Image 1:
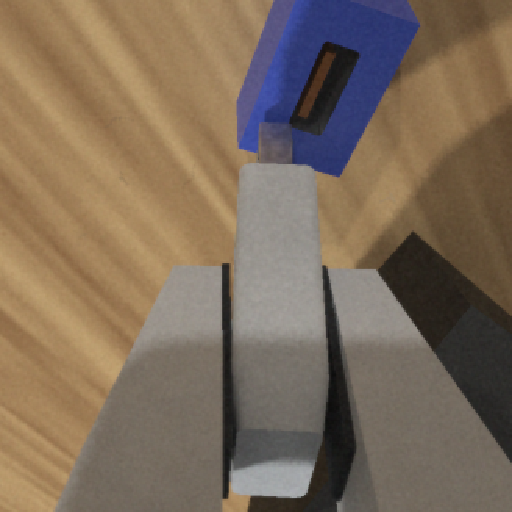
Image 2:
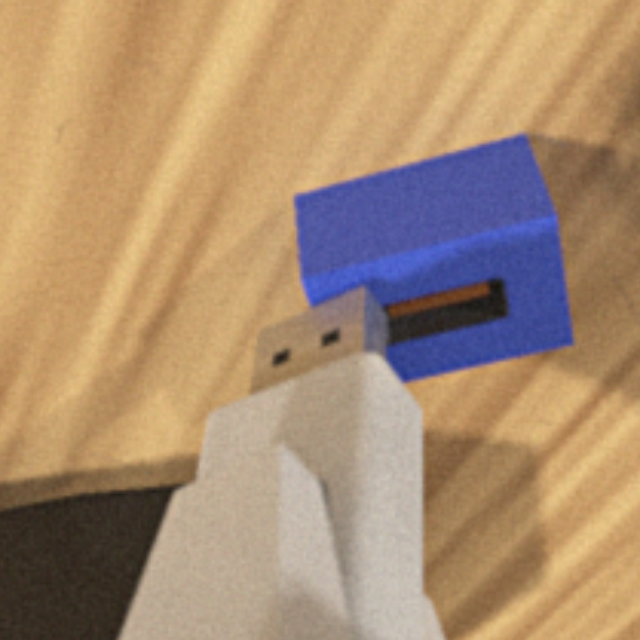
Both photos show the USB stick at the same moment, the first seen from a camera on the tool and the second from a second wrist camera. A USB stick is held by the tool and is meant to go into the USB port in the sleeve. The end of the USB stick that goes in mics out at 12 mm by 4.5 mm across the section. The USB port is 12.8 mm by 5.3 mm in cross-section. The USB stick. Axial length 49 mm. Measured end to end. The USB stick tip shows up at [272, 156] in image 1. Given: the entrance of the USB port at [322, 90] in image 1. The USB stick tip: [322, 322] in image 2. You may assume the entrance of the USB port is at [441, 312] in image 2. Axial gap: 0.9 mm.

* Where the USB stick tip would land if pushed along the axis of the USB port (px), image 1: [271, 153]
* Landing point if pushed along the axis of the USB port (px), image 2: [321, 316]
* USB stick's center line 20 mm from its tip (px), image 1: [272, 257]
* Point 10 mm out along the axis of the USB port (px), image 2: [456, 383]
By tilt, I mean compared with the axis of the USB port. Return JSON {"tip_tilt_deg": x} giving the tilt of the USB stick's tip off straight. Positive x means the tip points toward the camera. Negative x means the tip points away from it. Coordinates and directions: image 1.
{"tip_tilt_deg": 6.5}
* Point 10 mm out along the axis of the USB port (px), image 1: [331, 128]
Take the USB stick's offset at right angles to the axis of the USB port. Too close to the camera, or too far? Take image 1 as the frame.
Too far.
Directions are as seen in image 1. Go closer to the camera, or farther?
Closer.
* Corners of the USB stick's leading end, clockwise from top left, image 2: [257, 329], [365, 283], [388, 315], [282, 358]
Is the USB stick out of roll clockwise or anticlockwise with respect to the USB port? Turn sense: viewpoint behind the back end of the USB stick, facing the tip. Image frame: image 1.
Anticlockwise
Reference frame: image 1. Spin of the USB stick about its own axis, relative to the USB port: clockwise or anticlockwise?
Anticlockwise
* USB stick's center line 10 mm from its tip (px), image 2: [315, 396]
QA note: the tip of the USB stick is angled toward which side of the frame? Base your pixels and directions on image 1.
Right
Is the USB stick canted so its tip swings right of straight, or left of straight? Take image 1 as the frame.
Right
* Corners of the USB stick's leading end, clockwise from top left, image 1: [259, 121], [292, 122], [283, 189], [253, 187]
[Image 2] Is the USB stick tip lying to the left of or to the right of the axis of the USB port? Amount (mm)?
Left, 11.3 mm
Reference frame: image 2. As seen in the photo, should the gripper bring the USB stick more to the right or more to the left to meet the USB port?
It should bring it more to the right.
